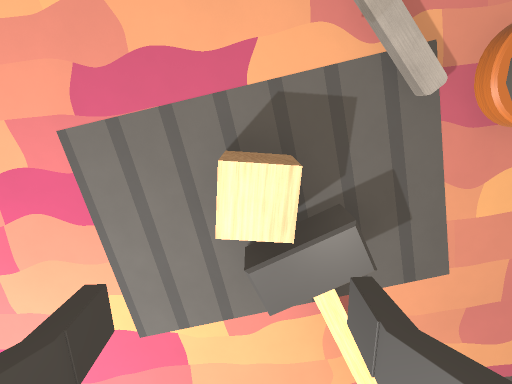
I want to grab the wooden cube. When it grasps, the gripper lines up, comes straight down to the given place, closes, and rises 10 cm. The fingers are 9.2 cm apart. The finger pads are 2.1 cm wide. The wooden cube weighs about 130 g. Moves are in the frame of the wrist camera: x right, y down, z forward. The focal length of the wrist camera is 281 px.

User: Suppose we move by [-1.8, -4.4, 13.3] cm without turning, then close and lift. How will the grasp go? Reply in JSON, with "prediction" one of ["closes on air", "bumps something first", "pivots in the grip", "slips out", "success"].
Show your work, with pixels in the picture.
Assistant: Open fingertips: [170, 193] and [277, 190]
Their height above the table: 2.3 cm
Way in: a finger hits the wooden cube at [282, 189].
Answer: {"prediction": "bumps something first"}
